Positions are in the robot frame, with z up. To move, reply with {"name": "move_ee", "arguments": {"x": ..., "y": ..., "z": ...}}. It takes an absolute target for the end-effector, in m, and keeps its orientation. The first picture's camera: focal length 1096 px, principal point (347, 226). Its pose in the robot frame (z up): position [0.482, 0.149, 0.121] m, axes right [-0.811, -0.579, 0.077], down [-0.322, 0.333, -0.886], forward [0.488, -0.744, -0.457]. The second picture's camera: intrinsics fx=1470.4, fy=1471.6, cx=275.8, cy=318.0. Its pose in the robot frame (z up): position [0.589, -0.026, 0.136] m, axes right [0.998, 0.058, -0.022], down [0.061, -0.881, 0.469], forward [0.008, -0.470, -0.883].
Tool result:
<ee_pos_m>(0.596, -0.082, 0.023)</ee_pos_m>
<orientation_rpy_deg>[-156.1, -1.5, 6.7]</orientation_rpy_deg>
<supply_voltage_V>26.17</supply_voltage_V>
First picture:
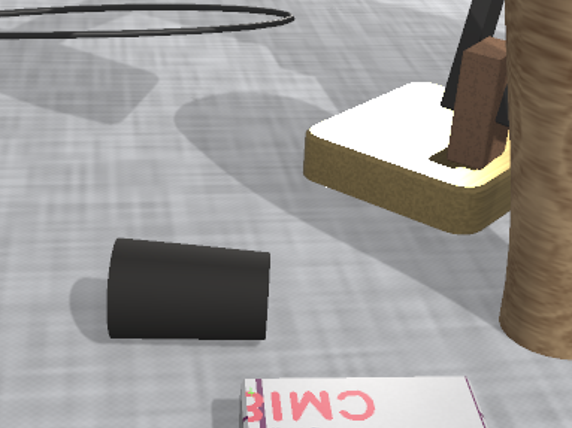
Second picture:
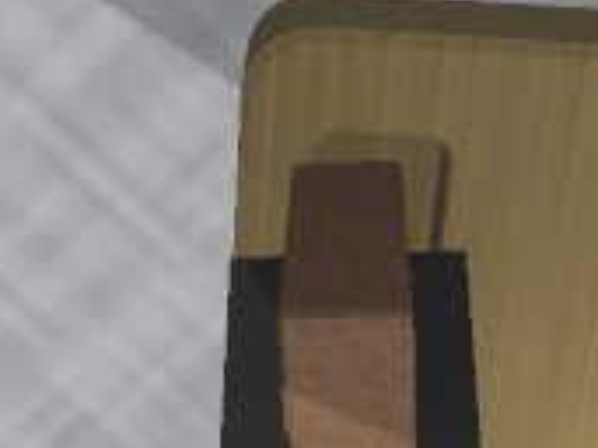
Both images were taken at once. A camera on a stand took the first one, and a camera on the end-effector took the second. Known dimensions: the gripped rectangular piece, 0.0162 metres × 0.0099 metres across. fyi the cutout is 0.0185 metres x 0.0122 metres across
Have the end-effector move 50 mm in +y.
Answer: {"name": "move_ee", "arguments": {"x": 0.596, "y": -0.032, "z": 0.023}}
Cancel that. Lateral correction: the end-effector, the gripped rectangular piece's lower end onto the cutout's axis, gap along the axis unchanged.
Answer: {"name": "move_ee", "arguments": {"x": 0.598, "y": -0.081, "z": 0.023}}
